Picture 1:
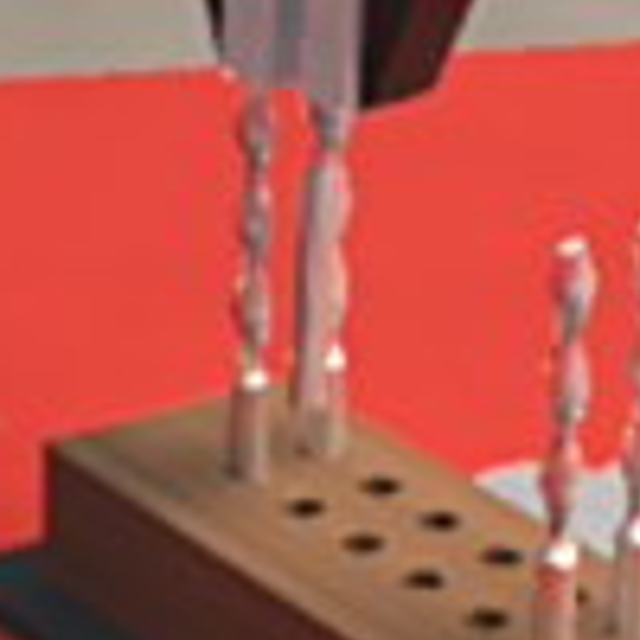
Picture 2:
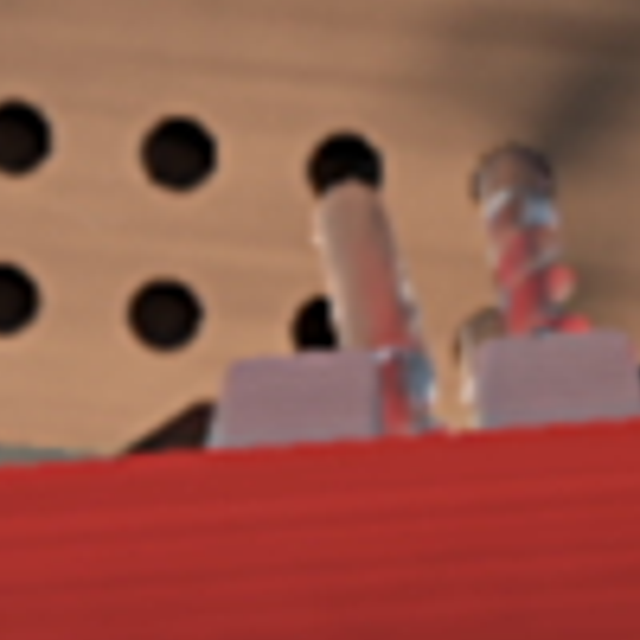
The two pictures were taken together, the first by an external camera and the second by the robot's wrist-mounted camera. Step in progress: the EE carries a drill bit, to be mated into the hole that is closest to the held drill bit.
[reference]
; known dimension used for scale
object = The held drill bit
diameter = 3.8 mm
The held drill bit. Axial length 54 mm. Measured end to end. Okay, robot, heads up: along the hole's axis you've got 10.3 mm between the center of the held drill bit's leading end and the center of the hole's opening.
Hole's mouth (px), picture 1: [302, 506]
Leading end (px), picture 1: [306, 408]
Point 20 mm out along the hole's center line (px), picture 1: [307, 319]
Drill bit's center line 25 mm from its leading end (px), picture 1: [320, 158]
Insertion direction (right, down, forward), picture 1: [0.04, 0.93, 0.36]
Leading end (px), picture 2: [349, 215]
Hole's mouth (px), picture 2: [345, 170]
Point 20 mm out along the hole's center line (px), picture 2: [338, 244]
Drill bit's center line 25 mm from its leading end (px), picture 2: [396, 398]
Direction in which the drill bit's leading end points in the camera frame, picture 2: [-0.05, -0.33, 0.94]
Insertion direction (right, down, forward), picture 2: [0.05, -0.21, 0.98]
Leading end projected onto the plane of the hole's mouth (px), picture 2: [352, 179]
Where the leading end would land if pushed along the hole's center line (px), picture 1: [303, 503]

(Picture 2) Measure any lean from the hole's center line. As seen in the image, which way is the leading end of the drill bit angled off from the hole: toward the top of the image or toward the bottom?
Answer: top

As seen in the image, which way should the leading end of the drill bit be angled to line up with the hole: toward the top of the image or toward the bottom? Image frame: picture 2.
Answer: bottom

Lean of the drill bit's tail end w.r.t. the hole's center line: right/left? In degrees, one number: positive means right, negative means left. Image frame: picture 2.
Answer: 5.6
